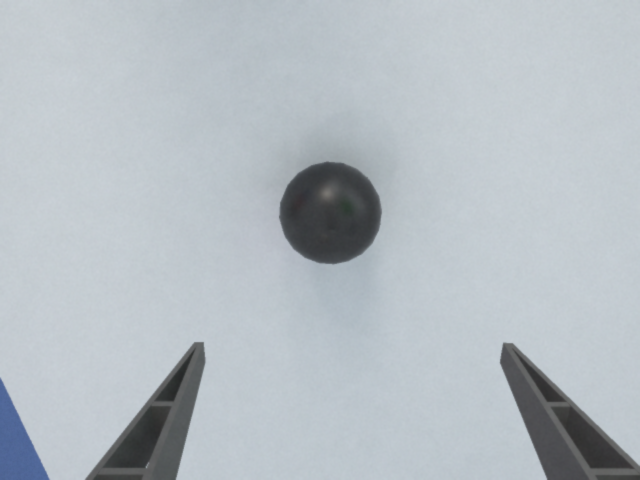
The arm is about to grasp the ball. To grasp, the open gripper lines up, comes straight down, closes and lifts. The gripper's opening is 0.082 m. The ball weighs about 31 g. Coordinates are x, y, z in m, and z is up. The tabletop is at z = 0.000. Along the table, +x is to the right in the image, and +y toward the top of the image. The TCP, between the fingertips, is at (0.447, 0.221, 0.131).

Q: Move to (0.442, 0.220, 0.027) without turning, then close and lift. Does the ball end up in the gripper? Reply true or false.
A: true

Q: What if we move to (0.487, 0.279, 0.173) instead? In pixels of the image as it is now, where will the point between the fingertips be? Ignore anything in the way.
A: (621, 213)

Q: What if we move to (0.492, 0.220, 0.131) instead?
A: (515, 355)

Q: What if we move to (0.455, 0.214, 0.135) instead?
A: (382, 381)

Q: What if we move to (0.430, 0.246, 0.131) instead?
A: (290, 270)

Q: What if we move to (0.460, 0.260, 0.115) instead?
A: (400, 197)

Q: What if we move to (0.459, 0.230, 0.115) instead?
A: (392, 294)

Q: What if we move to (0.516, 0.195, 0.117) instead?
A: (564, 394)

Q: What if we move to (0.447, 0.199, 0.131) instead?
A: (351, 412)
